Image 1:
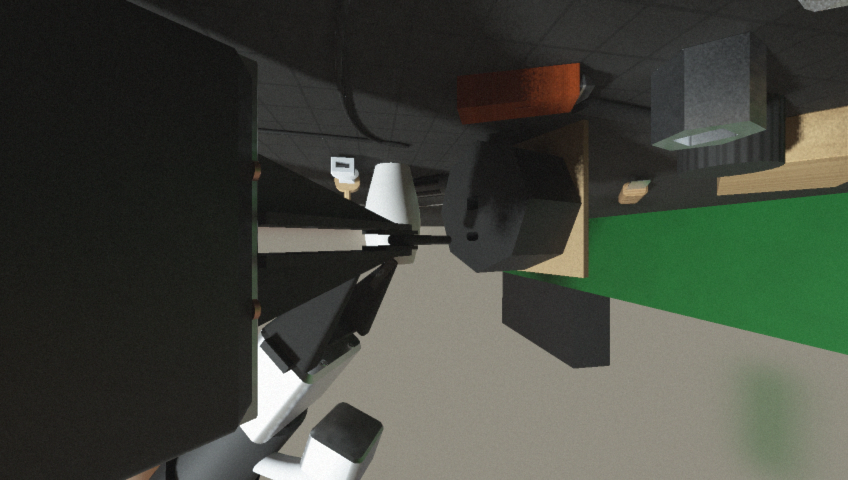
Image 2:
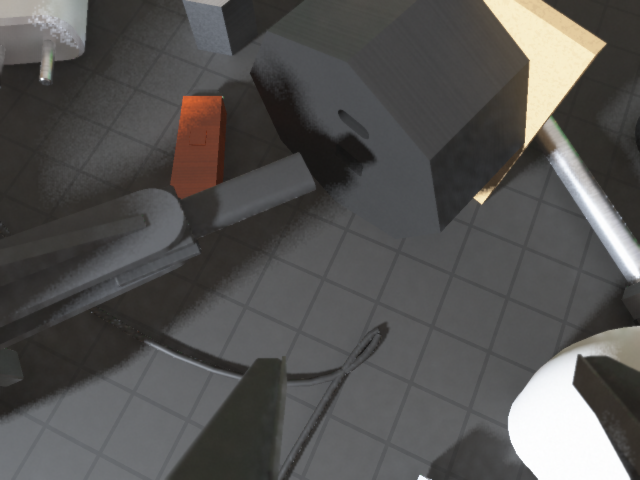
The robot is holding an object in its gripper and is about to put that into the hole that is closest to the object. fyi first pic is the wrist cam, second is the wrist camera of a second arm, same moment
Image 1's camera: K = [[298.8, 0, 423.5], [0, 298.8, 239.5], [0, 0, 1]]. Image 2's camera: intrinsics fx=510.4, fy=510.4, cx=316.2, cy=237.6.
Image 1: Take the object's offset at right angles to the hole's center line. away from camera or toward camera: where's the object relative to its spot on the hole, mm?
away from camera, 1.4 mm
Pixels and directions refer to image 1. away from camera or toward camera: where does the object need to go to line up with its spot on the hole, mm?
toward camera, 1.4 mm
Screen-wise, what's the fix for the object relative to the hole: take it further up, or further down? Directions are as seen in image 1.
Take it further up on the screen.
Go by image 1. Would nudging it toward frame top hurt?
No
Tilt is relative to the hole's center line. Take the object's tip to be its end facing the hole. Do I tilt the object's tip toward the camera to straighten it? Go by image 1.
Yes.
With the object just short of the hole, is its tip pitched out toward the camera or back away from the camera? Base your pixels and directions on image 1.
Back away from the camera
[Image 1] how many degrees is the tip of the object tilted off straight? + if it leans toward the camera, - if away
-21.6°
